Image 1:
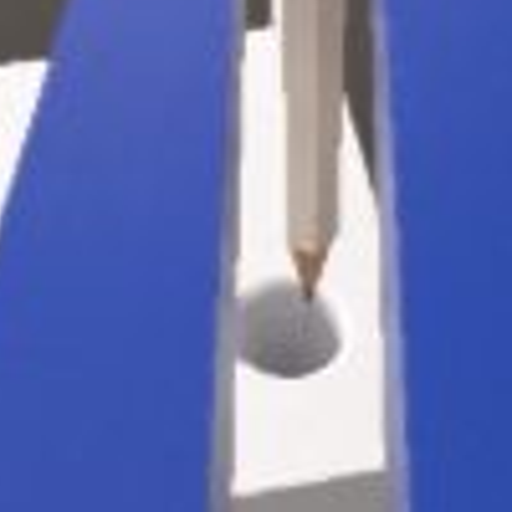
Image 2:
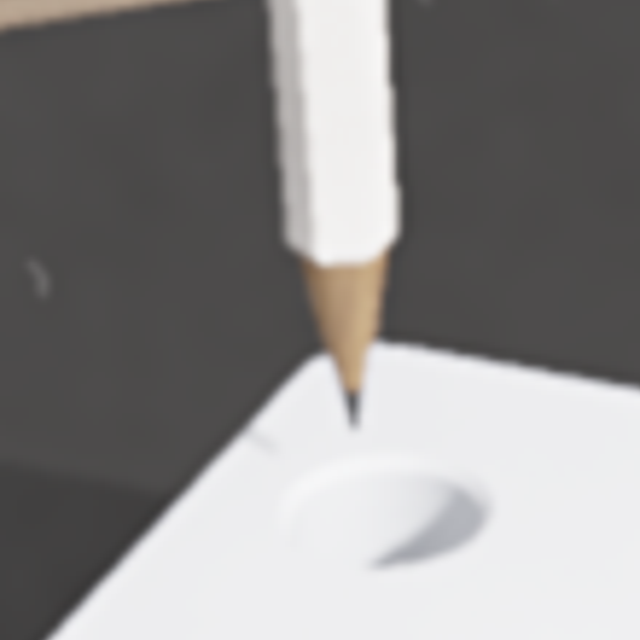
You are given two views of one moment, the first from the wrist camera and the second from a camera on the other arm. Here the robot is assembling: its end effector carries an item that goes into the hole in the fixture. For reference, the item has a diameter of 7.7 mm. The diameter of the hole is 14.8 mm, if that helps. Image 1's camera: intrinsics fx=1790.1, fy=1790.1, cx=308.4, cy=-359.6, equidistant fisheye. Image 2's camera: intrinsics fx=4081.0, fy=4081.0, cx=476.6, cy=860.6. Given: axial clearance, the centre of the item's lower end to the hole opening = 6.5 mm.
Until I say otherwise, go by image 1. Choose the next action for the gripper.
It's lined up and straight, so guide it straight in.
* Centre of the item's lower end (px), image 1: (309, 299)
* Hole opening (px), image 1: (290, 327)
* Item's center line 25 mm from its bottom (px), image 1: (309, 185)
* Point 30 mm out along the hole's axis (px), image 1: (288, 194)
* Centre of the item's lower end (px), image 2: (354, 429)
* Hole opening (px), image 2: (386, 510)
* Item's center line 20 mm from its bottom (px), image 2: (338, 190)
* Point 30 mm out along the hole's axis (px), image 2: (364, 153)
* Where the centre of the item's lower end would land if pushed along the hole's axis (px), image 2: (359, 502)
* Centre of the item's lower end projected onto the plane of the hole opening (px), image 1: (309, 326)
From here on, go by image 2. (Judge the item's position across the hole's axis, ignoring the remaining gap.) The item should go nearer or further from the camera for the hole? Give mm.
Nearer, 1.4 mm.
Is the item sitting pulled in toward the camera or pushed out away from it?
Pushed out away from the camera, 1.4 mm.
